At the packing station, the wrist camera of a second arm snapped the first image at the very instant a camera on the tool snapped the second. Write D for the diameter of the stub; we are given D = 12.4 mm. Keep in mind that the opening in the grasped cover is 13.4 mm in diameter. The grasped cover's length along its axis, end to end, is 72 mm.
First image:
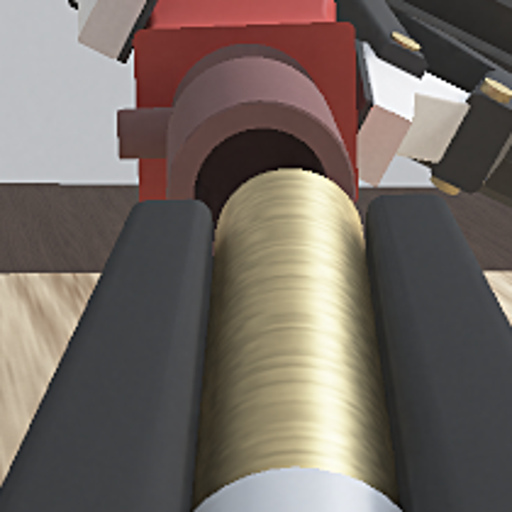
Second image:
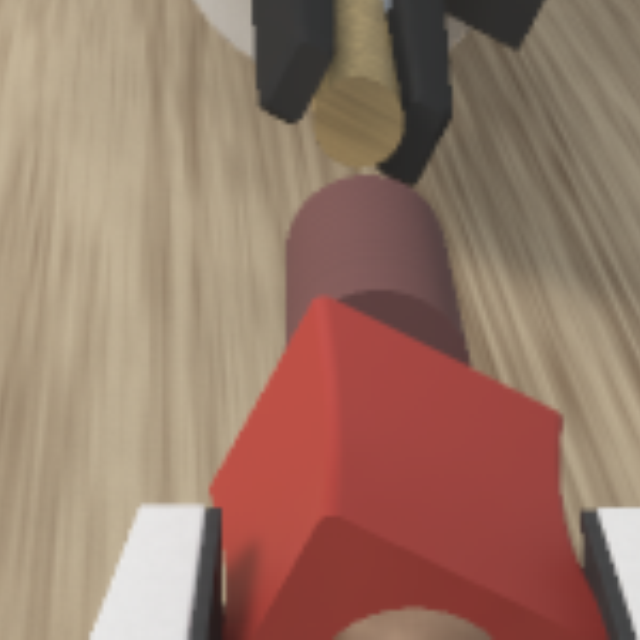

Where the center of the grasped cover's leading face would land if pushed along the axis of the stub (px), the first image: x=259, y=292
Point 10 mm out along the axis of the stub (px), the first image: x=288, y=196
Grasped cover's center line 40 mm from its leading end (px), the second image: x=393, y=536
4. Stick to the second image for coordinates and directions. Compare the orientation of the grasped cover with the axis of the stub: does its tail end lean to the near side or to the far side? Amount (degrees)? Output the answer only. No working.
Far side, 6°
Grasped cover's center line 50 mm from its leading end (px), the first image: x=240, y=83
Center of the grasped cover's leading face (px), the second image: x=365, y=249
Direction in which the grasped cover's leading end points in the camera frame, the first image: [0.06, 0.12, -0.99]
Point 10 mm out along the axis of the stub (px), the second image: x=360, y=154
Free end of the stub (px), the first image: x=289, y=239
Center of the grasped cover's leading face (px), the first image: x=261, y=194
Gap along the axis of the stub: 23.3 mm
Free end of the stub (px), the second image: x=358, y=122
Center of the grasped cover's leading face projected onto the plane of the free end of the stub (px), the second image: x=359, y=162
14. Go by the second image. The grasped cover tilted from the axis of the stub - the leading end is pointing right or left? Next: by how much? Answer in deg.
Left, 1°
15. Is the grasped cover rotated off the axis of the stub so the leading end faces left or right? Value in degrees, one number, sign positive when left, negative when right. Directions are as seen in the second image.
+1
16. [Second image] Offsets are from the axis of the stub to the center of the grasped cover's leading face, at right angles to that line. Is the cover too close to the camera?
No.
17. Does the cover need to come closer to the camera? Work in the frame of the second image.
Yes.
